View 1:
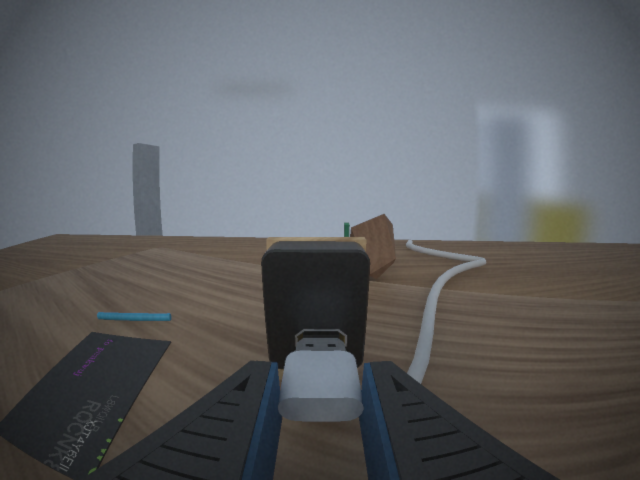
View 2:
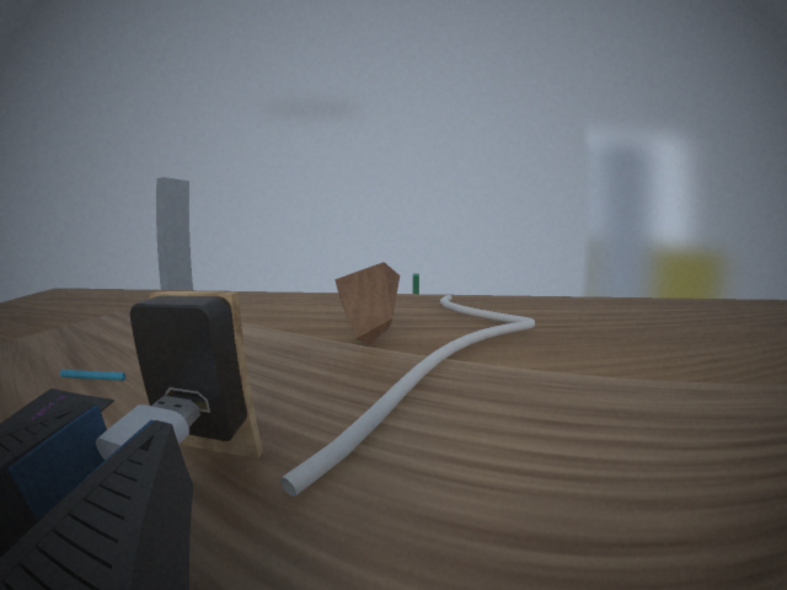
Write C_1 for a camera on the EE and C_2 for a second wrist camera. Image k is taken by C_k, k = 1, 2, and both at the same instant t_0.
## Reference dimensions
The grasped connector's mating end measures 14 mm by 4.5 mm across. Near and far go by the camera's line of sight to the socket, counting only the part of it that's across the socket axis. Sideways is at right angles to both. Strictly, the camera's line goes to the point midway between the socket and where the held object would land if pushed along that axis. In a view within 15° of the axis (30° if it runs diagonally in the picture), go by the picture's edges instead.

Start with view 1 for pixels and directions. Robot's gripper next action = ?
It's lined up and straight, so push it straight in.
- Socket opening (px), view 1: (321, 338)
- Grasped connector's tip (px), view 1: (320, 343)
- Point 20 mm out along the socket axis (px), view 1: (321, 380)
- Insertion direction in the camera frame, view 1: [-0.01, -0.19, 0.98]
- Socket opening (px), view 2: (185, 399)
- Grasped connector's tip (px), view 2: (179, 404)
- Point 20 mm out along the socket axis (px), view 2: (146, 435)
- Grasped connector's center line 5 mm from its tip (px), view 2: (170, 412)
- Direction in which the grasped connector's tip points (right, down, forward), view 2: [-0.01, -0.19, 0.98]
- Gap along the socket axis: 0.35 cm
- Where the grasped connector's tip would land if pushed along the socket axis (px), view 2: (185, 398)
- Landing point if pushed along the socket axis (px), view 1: (320, 337)
